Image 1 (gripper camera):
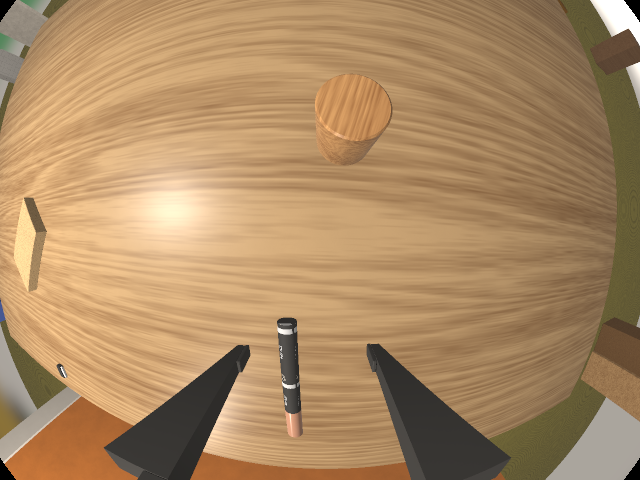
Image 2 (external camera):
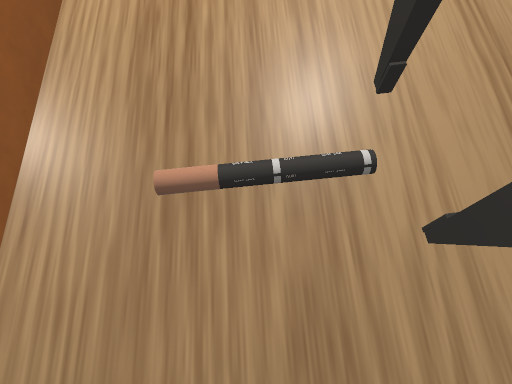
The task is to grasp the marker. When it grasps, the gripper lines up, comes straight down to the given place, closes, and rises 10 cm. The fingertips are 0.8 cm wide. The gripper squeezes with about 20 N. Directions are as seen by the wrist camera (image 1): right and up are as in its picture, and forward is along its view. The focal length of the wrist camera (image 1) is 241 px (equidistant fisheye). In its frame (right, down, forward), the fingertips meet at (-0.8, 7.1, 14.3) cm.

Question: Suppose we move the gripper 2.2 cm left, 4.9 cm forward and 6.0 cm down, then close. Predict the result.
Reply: It's held firmly, and lifts cleanly.

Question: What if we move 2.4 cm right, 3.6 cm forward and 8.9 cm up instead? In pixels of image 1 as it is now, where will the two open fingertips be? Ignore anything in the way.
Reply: (290, 218) and (390, 216)

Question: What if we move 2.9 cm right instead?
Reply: (293, 352) and (408, 345)
